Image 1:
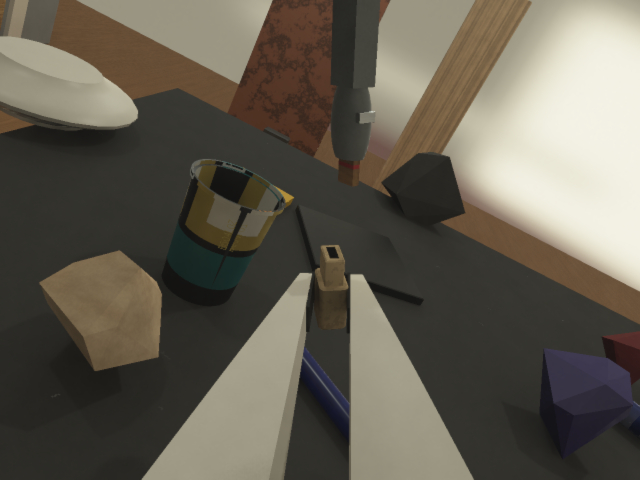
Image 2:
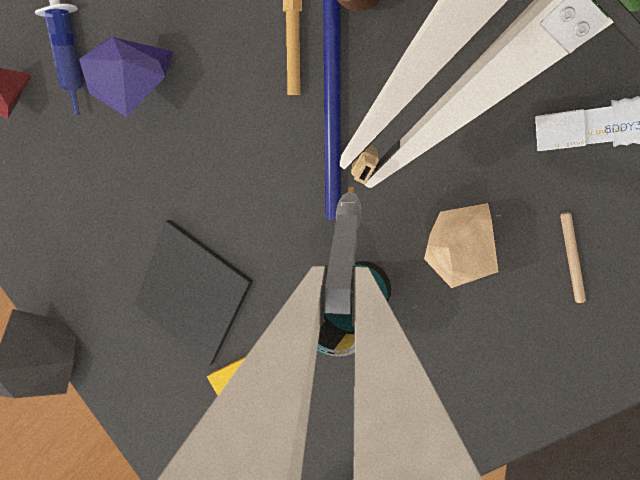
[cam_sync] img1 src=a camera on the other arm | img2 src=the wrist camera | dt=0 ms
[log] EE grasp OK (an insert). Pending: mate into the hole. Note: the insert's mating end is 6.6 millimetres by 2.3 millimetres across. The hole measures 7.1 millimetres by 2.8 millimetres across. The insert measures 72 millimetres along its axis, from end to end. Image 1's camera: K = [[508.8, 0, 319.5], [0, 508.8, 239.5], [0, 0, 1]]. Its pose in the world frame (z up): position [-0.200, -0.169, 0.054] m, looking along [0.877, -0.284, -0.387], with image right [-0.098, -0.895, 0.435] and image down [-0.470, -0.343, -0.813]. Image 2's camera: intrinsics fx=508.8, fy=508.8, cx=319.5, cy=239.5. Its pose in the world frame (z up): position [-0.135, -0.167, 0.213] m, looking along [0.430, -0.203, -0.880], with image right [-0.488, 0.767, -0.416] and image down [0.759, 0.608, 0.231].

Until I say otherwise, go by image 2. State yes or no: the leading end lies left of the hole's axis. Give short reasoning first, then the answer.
Leading end at (351, 193), hole at (365, 173)
Gap along the axis ≈ 20.2 mm
Pushed straight in, it lands at (351, 177)
Its miss has a component of 13.4 px left
Scale that way ≈ 2.2 px/mm
Offset = 13.4 / 2.2 = 6.1 mm
Final answer: yes

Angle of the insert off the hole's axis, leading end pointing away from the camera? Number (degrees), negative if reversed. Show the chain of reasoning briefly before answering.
If it were straight, the insert would be seen about 22° from end-on
It's seen about 27° from end-on
Its rear end leans 27 - 22 = 5° away from the camera, so its leading end points towards the camera
Final answer: -5

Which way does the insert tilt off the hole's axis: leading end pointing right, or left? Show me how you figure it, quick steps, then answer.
Leading end at (351, 193)
50 mm back along its center line: (342, 260)
If it were straight, that would be at (349, 250)
The difference has a component of 6.9 px left
At about 2.97 px/mm, that's 6.9 / 2.97 = 2.3 mm
Its rear end leans asin(2.3 / 50) = 3° that way, so its leading end points right
Final answer: right

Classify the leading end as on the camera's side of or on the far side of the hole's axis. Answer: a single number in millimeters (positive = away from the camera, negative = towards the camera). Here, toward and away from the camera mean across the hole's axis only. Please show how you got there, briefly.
Image 2: leading end at (351, 193), hole at (365, 173)
Image 1: leading end at (348, 183), hole at (332, 252)
Let g be the gap along the axis, d the offset away from image 2's camera, and s the offset to the right in image 2
s ≈ -6.1 mm
In image 2 it looks 8.3 mm out along the axis: 0.34 g + 0.94 d + 0.04 s = 8.3
In image 1 it looks 20.2 mm out along the axis: 0.87 g + 0.38 d - 0.31 s = 20.2
Solving: g = 20.3 mm, d = 1.8 mm
Final answer: 1.8

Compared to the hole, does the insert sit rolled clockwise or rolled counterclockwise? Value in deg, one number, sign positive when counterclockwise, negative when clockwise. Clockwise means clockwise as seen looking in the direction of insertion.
27

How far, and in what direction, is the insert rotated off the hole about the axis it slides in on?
27 degrees counterclockwise

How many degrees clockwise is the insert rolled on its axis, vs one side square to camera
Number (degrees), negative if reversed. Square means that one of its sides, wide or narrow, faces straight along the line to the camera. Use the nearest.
-6
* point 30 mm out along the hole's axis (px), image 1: (337, 156)
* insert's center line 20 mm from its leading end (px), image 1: (351, 112)
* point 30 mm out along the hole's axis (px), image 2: (366, 198)
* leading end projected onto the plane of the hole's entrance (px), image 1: (344, 244)

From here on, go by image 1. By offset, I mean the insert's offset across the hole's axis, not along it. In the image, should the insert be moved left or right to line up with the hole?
Left

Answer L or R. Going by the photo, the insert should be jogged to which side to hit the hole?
L
